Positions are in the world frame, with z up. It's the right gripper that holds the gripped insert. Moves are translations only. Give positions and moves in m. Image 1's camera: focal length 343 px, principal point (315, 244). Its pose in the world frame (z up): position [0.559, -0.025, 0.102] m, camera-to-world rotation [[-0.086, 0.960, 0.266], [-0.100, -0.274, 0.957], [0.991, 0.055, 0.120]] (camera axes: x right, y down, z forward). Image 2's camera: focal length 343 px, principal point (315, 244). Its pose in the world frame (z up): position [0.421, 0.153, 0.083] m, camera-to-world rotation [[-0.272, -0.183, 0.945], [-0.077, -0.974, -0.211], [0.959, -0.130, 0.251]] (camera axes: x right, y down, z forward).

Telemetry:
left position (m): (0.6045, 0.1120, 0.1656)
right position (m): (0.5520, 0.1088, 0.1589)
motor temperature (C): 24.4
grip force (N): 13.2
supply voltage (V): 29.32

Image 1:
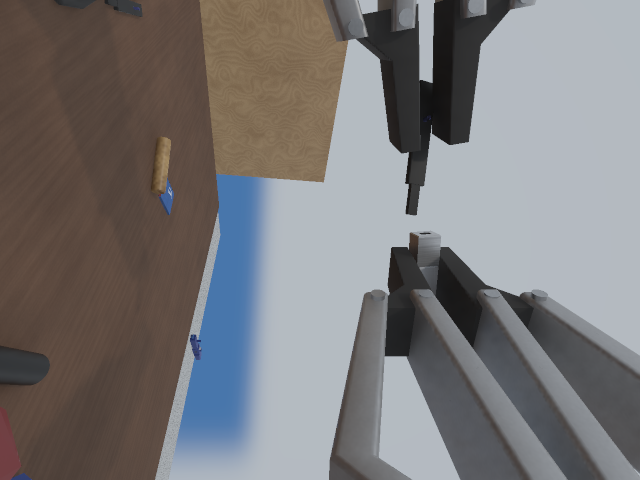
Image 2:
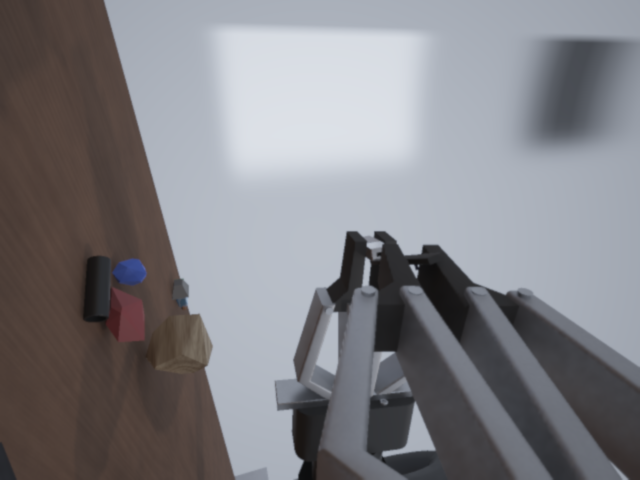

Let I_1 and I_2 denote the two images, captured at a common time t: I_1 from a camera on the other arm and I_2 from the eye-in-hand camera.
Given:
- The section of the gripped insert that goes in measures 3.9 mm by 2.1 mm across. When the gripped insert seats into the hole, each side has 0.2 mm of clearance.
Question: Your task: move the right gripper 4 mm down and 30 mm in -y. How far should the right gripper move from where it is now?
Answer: (0.0000, -0.0300, -0.0040)

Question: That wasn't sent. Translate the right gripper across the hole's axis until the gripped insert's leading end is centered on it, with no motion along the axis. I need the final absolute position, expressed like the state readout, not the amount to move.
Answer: (0.5512, 0.1102, 0.1658)
